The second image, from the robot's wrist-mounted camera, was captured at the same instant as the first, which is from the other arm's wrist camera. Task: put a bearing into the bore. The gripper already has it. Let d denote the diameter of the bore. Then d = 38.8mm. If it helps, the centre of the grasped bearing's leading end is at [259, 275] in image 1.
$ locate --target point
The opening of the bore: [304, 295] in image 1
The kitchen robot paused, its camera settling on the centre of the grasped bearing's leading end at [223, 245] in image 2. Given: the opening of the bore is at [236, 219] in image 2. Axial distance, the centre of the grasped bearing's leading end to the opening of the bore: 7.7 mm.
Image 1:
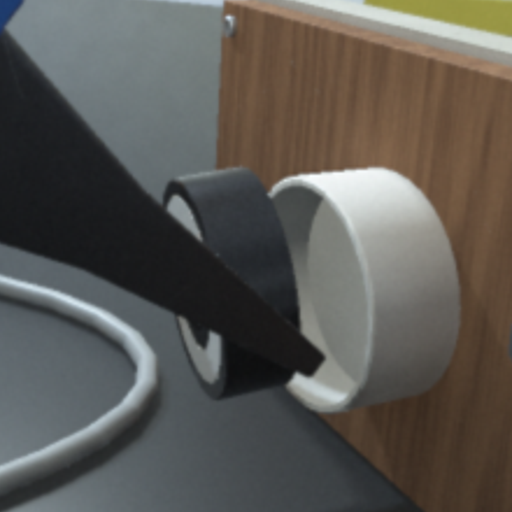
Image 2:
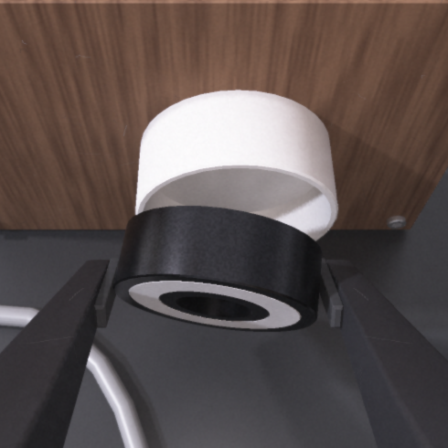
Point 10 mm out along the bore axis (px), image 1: [254, 303]
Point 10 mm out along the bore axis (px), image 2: [237, 264]
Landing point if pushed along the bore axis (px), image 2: [222, 211]
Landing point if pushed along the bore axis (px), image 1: [297, 269]

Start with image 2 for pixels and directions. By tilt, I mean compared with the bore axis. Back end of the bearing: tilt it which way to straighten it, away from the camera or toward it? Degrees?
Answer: Toward the camera, 7°

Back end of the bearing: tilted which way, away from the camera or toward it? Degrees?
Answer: Away from the camera, 7°

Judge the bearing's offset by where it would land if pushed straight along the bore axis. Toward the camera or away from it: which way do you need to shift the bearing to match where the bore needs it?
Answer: Away

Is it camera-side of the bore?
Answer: Yes.

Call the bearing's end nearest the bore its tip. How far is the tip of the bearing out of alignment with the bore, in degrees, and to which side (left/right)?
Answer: 9 degrees, right

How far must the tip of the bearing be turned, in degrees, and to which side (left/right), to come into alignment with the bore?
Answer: 9 degrees, left
